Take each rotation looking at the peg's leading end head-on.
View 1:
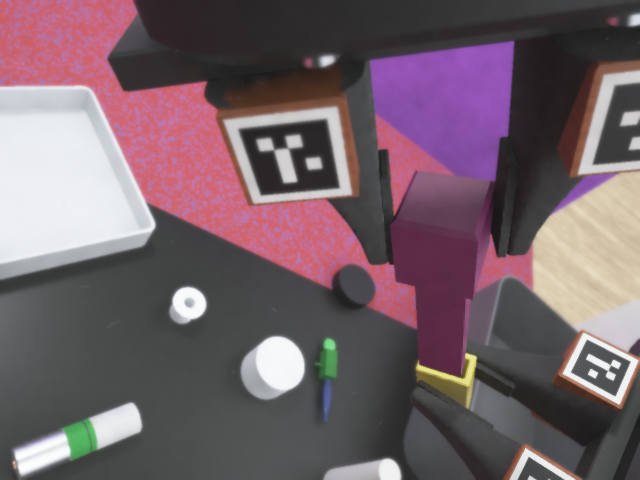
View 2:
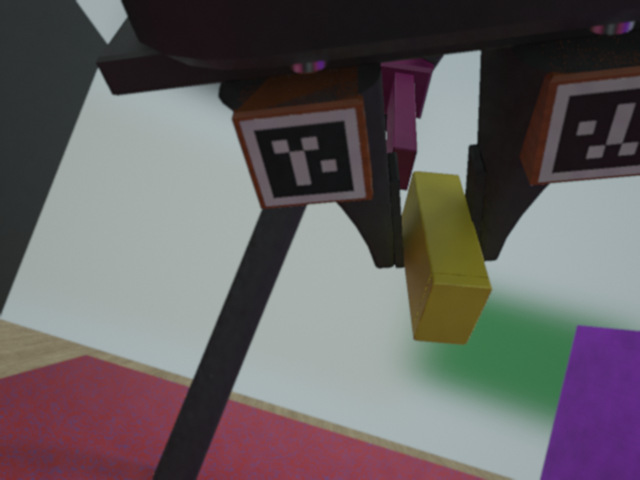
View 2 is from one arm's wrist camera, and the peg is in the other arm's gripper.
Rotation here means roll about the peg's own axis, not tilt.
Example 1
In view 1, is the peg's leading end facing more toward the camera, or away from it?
Away
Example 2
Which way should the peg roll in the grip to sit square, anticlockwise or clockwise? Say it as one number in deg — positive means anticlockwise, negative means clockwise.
-20.8
